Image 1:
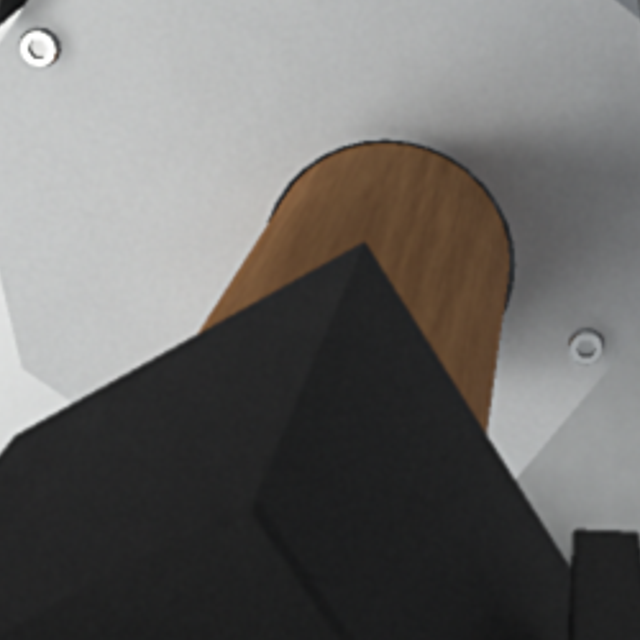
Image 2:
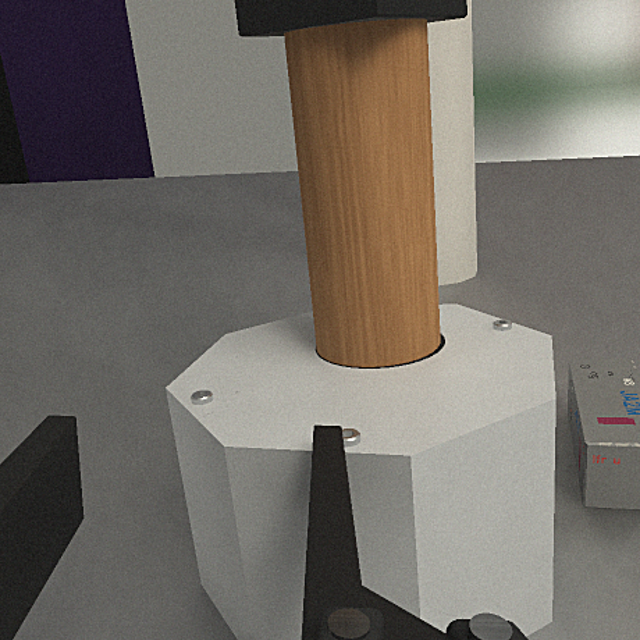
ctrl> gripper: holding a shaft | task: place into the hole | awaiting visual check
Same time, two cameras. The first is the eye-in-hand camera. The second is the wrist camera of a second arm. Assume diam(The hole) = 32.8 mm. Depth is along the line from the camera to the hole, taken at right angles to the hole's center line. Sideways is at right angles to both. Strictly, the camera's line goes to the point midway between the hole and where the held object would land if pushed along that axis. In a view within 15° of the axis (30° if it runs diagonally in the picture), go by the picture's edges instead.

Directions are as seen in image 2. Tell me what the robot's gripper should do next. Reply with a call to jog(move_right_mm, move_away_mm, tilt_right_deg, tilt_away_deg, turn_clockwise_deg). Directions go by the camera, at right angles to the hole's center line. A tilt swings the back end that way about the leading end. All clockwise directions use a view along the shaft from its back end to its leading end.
jog(0.4, 0.1, 0, 0, 0)
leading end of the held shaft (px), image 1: (389, 260)
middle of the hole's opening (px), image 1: (389, 263)
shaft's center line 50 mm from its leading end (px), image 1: (336, 404)
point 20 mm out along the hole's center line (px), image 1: (370, 312)
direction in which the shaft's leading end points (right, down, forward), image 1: [0.00, -0.32, 0.95]
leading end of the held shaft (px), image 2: (378, 343)
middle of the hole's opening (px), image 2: (379, 343)
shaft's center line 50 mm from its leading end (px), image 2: (363, 139)
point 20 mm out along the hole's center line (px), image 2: (374, 266)
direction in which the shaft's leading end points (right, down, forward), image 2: [0.09, 0.94, 0.33]
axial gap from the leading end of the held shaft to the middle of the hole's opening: 0 mm
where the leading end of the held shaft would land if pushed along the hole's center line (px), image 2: (378, 343)
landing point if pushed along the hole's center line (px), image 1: (389, 260)
